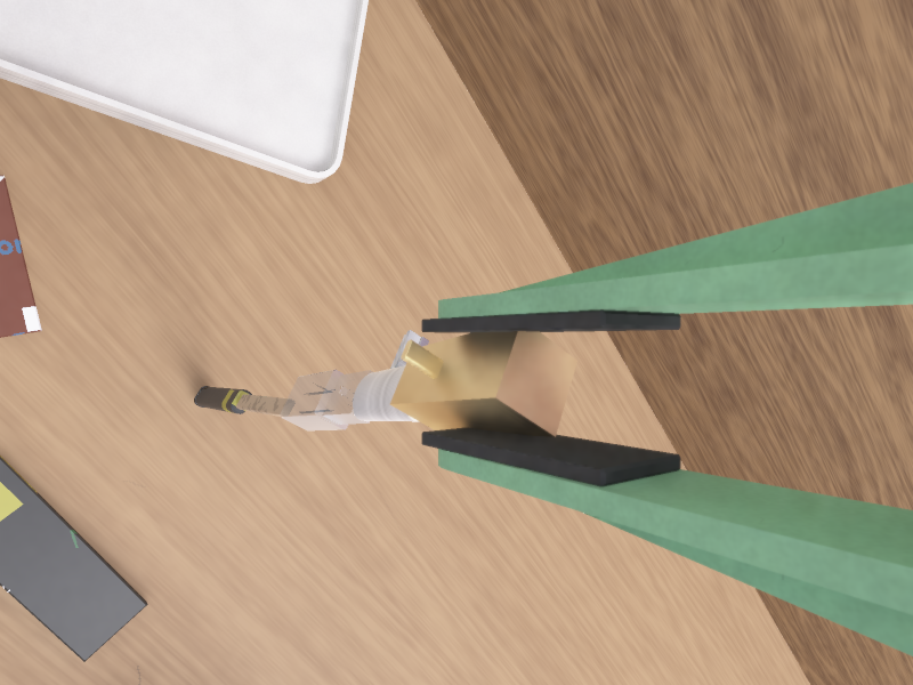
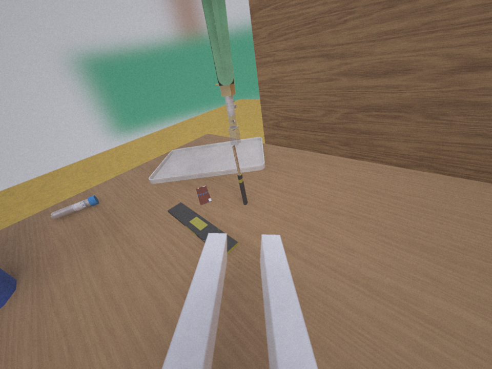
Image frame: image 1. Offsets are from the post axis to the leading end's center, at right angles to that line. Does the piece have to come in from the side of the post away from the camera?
Yes

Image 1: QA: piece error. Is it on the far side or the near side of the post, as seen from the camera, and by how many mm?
Far side, 3.5 mm

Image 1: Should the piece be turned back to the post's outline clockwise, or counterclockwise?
clockwise

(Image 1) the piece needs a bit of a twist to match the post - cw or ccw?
cw

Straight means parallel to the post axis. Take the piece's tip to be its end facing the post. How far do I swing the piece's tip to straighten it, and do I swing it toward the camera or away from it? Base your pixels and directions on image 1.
2°, away from the camera

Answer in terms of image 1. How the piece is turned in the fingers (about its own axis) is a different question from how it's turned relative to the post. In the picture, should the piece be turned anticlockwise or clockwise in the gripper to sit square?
anticlockwise

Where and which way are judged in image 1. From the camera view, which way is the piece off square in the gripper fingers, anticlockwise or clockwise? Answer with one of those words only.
clockwise

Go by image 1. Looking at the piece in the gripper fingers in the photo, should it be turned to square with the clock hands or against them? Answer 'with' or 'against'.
against

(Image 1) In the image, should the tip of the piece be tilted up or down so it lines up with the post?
up

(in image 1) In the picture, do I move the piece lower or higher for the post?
Move it lower in the picture.

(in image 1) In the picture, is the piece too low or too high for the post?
It's too high in the picture.
